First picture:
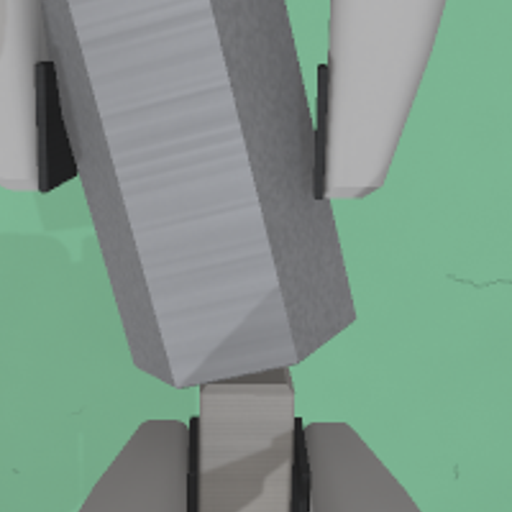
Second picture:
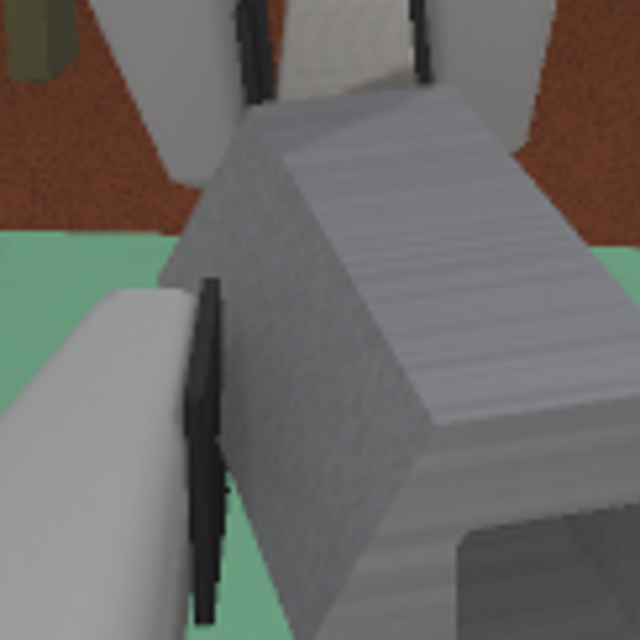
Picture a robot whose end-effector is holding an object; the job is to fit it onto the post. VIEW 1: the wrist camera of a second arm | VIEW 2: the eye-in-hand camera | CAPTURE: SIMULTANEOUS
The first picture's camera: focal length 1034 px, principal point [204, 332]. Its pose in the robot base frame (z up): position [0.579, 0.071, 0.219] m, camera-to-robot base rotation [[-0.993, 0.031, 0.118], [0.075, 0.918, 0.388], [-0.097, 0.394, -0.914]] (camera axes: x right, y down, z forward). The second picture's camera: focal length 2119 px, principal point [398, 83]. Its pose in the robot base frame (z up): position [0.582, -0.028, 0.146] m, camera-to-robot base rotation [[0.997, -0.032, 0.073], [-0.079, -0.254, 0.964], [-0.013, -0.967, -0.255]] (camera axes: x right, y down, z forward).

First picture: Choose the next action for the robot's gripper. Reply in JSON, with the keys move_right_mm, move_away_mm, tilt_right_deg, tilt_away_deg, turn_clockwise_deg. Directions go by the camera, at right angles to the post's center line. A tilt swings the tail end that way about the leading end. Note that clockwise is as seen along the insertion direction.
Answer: {"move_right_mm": 0.3, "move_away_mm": 1.6, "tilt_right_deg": 15, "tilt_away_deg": 0, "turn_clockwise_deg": -5}
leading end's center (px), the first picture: [244, 344]
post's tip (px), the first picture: [246, 371]
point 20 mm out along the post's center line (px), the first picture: [249, 227]
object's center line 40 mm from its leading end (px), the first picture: [167, 46]
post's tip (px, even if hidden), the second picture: [351, 247]
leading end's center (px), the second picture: [353, 253]
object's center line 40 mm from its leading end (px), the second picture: [518, 530]
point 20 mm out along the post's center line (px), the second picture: [348, 375]
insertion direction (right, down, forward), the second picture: [-0.01, -0.38, 0.93]
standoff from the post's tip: 4 mm
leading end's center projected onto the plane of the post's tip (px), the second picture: [354, 228]
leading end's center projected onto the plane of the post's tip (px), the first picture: [243, 375]
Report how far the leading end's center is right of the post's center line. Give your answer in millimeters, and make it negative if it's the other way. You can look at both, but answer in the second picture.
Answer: 0
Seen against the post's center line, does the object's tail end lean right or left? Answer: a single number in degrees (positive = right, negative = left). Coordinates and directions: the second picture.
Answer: 15
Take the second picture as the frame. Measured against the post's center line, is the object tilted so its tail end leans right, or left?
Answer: right
